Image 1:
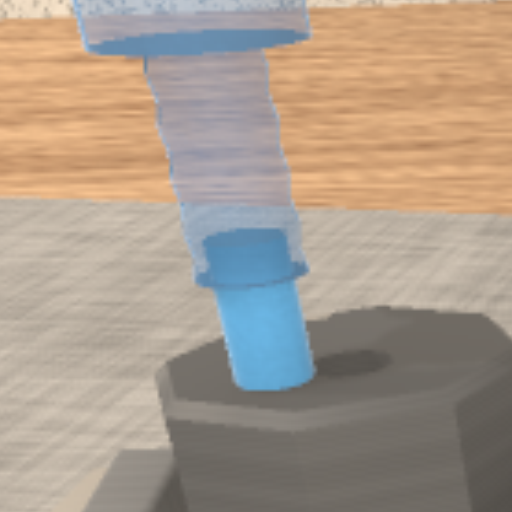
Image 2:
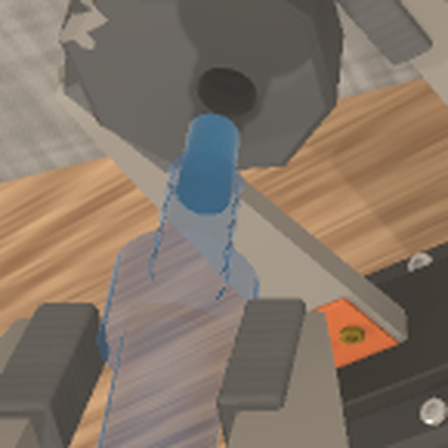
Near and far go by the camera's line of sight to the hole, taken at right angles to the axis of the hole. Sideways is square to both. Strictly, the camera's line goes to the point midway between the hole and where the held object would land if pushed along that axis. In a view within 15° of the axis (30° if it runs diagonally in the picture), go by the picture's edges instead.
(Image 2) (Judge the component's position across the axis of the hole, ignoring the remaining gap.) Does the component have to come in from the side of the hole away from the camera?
Yes
